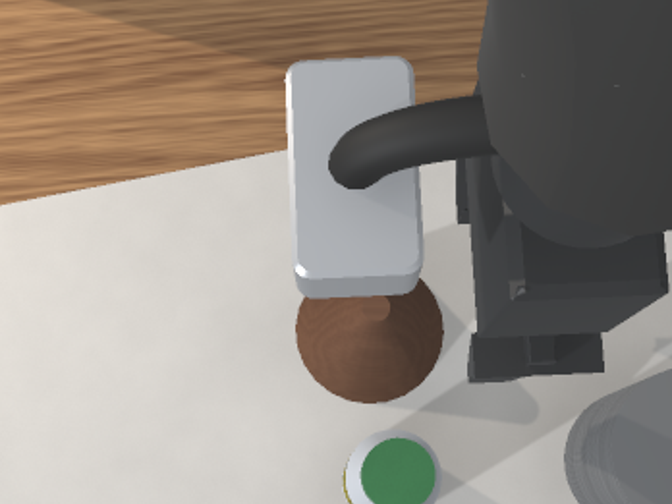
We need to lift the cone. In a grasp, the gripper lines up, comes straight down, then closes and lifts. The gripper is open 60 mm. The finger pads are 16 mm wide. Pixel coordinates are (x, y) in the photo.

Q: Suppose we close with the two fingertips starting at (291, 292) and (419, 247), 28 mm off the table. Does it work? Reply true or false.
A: false
